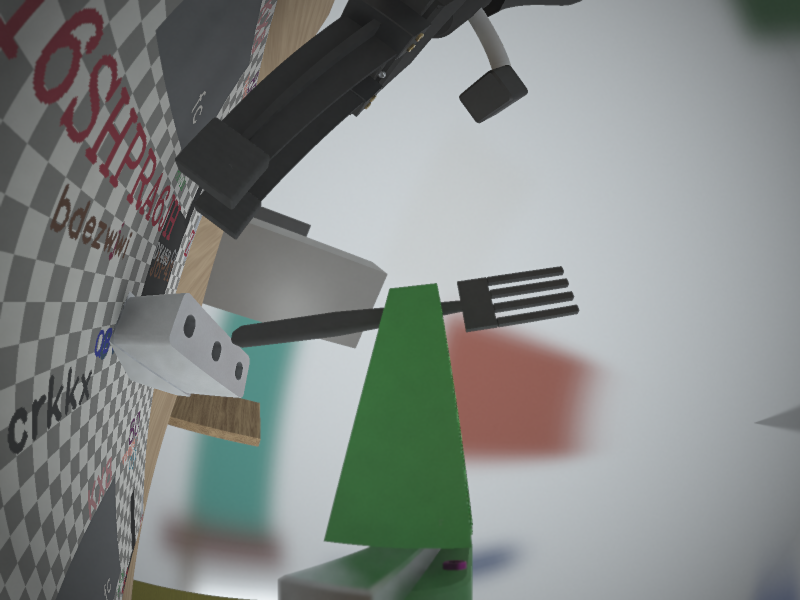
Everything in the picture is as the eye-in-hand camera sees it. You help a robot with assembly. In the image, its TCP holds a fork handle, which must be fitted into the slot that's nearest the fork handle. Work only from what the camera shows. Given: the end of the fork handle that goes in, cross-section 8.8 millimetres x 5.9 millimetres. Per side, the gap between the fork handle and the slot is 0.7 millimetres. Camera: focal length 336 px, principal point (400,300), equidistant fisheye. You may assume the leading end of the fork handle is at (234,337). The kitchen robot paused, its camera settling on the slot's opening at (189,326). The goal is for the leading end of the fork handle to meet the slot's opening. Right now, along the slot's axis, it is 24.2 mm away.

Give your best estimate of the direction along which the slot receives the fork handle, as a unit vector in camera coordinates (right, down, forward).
[-1.00, 0.04, 0.05]
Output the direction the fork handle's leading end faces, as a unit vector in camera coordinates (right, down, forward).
[-0.98, 0.15, 0.12]
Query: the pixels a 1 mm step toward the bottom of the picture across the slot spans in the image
2.4
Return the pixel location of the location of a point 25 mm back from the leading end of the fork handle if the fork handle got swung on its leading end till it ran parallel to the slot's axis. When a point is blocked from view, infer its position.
(293,337)
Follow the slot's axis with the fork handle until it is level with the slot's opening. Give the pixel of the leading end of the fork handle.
(186,337)
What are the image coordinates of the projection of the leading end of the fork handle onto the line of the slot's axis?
(236,325)
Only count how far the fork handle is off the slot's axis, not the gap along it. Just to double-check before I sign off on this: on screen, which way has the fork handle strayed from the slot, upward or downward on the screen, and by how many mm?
Downward, 4.7 mm
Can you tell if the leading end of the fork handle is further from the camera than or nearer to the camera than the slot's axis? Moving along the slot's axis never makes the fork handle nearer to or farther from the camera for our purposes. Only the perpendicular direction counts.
Nearer
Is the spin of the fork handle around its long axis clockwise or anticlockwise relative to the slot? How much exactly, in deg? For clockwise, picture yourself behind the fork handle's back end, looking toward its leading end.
0°
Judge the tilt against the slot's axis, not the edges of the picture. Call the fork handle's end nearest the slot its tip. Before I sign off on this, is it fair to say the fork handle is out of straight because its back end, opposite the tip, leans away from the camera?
No
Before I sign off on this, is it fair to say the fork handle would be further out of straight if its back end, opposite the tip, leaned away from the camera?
No
